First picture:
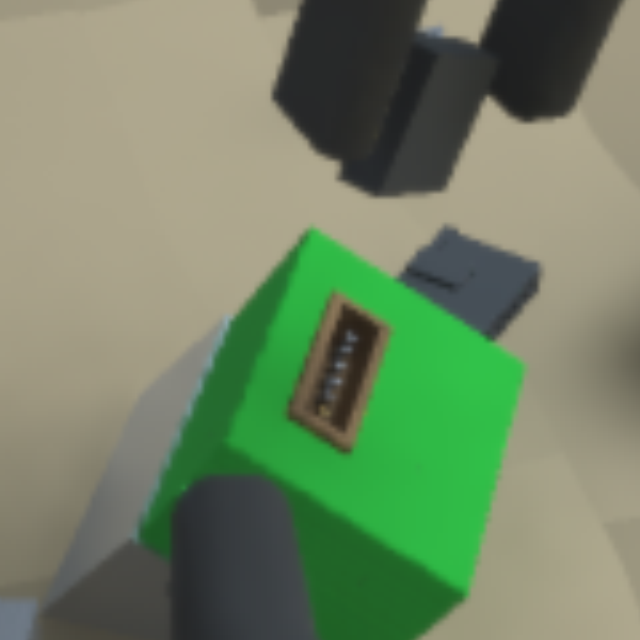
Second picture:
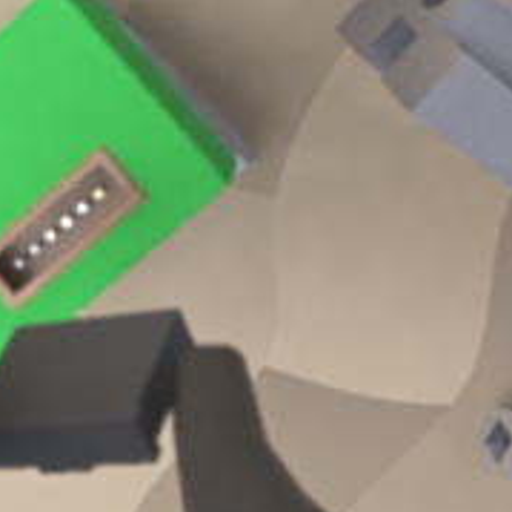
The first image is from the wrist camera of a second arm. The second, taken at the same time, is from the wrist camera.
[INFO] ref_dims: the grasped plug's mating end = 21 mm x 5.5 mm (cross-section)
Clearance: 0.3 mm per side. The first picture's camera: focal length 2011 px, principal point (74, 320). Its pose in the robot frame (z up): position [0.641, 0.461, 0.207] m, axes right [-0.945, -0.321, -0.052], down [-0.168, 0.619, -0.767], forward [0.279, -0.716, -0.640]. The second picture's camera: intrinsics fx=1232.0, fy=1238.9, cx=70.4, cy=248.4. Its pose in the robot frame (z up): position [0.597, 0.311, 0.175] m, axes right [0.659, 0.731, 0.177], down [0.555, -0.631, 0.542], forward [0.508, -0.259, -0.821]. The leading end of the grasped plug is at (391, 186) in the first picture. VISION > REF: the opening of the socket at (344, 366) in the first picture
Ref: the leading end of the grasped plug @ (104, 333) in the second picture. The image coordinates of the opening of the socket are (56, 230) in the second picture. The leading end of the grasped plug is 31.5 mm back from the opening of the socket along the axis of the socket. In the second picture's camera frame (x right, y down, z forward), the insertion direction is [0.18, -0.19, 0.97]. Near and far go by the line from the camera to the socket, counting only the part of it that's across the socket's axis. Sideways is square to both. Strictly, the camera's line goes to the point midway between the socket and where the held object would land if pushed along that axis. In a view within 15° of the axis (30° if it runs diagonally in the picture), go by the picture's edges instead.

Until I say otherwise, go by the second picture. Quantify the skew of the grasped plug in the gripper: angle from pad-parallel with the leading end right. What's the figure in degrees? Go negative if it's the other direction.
+20
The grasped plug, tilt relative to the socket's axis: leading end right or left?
right
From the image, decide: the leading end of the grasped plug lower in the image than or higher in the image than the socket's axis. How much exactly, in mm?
lower, 6 mm
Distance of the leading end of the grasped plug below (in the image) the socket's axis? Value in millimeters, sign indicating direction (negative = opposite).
+6
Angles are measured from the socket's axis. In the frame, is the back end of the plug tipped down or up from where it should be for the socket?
down
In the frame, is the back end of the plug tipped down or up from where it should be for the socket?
down
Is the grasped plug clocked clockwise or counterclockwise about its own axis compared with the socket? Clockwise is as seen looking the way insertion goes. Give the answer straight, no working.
clockwise
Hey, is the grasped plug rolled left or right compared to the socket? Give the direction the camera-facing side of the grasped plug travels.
right
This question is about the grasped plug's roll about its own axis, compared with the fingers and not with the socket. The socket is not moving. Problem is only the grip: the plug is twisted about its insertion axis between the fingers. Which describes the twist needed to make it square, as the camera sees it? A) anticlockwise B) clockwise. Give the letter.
B
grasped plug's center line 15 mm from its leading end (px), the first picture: (442, 66)
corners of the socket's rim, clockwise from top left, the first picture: (343, 302), (381, 327), (345, 434), (304, 408)
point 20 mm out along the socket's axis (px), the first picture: (430, 274)
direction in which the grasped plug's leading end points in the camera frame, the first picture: [-0.34, 0.89, 0.30]
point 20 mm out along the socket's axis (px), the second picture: (24, 259)
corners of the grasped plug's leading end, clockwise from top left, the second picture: (16, 323), (180, 305), (198, 344), (36, 359)
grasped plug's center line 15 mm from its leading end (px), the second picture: (57, 429)
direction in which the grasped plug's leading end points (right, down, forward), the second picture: [0.35, -0.61, 0.72]
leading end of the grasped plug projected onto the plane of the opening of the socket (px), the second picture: (140, 274)
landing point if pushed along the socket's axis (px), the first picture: (257, 340)
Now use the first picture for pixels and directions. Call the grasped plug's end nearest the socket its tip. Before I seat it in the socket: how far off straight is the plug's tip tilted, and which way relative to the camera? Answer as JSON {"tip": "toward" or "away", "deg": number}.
{"tip": "toward", "deg": 24}
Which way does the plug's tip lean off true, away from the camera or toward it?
Toward
